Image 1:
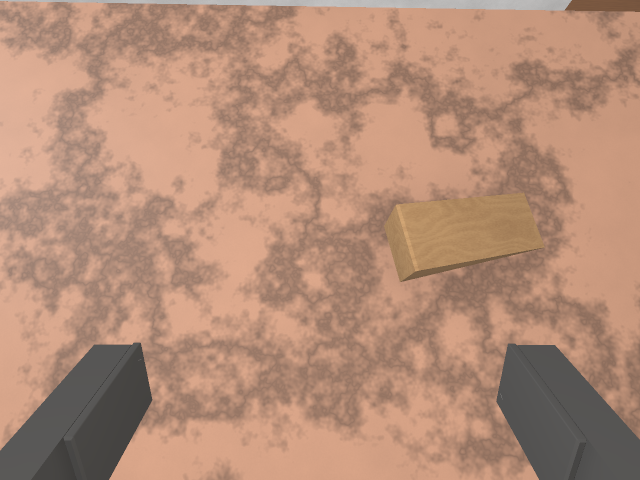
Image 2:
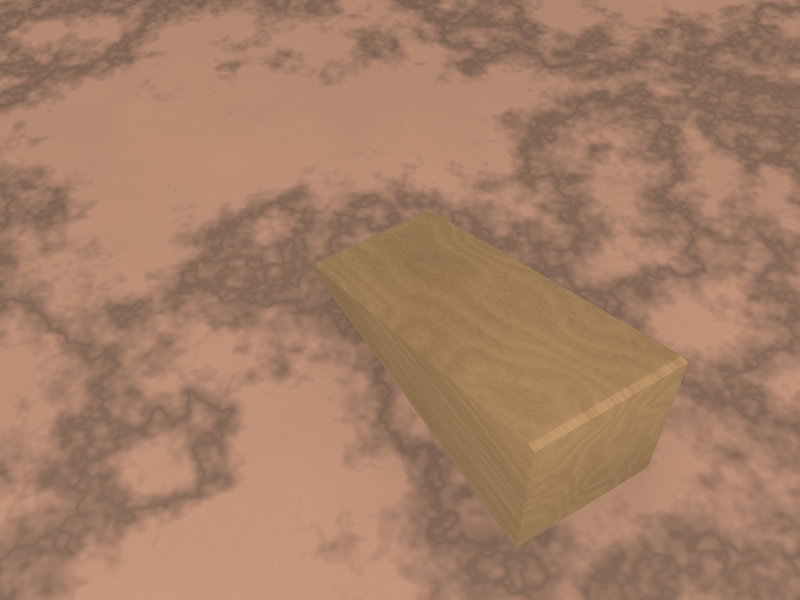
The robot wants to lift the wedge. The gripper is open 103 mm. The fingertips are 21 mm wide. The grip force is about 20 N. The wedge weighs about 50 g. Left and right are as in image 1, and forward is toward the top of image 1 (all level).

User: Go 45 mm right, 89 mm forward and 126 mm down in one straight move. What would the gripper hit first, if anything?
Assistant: The wedge
